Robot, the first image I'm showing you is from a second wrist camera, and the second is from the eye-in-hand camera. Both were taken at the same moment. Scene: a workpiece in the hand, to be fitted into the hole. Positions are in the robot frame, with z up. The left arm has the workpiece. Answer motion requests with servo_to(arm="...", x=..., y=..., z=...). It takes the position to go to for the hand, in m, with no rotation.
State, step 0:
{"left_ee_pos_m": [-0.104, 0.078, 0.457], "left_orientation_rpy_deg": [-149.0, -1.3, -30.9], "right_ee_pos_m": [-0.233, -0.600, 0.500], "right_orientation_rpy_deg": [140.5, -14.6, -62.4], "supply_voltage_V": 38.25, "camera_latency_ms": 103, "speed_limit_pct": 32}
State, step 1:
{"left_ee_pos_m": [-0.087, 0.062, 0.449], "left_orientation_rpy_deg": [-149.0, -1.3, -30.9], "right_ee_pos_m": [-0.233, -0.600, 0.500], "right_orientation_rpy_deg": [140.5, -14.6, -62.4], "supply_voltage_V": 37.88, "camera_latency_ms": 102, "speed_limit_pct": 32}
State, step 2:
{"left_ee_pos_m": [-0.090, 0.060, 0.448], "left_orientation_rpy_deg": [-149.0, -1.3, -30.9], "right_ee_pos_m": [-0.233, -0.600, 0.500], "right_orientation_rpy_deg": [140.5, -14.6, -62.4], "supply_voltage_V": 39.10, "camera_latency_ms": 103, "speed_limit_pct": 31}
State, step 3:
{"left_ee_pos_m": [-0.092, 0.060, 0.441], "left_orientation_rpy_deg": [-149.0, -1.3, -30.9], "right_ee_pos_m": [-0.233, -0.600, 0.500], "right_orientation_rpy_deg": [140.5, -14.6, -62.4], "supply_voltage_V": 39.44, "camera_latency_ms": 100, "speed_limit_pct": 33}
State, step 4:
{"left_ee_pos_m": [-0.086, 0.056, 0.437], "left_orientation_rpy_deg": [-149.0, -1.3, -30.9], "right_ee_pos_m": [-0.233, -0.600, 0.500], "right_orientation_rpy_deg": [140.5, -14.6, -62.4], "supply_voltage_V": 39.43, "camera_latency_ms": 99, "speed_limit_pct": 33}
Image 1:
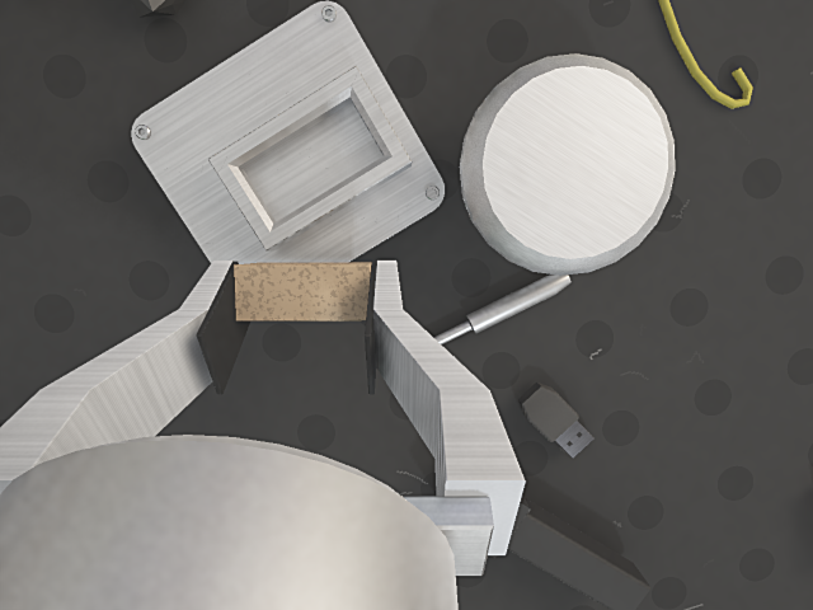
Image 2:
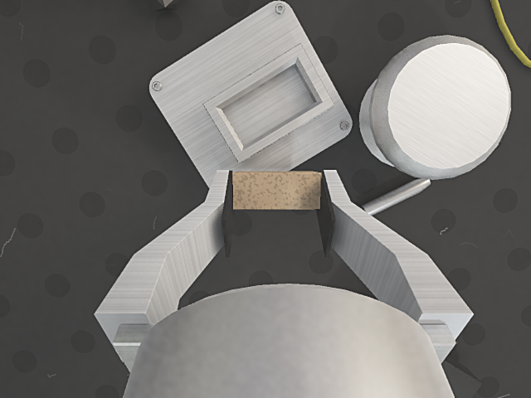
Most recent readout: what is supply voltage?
39.43 V
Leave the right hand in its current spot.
servo_to(arm="right", x=-0.233, y=-0.600, z=0.500)
